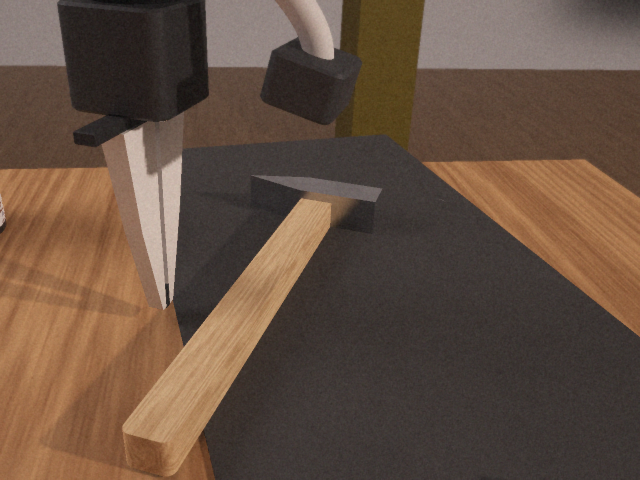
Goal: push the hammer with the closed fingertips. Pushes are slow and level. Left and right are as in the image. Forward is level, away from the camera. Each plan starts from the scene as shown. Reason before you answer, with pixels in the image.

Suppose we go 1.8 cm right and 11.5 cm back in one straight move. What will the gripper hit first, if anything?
Path of the gripper's tip: [161, 305] to [143, 463]
Height above the table: 0.8 cm to 0.8 cm
After 7.8 cm, a finger hits the hammer at [155, 383].
Answer: The hammer

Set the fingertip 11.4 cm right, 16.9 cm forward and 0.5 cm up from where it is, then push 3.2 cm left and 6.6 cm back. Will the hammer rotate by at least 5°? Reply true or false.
Center of mass: [317, 213]
Path: [348, 186] to [307, 221]
Looking along the push, its line passes 0.1 cm left of the center of mass.
That leaves almost no lever to turn it.
Answer: false

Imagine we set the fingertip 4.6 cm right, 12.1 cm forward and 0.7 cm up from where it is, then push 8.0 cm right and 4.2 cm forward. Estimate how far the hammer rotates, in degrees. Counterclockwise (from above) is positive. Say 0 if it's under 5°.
Center of mass: [317, 213]
Path: [259, 207] to [364, 188]
Looking along the push, its line passes 2.2 cm left of the center of mass.
Pushing on the left turns it clockwise.
Answer: -57

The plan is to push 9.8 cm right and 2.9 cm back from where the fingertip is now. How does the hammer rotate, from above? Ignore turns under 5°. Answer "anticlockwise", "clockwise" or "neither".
Center of mass: [317, 213]
Path: [161, 305] to [333, 341]
Looking along the push, its line passes 13.9 cm right of the center of mass.
Pushing on the right turns it counterclockwise.
Answer: anticlockwise
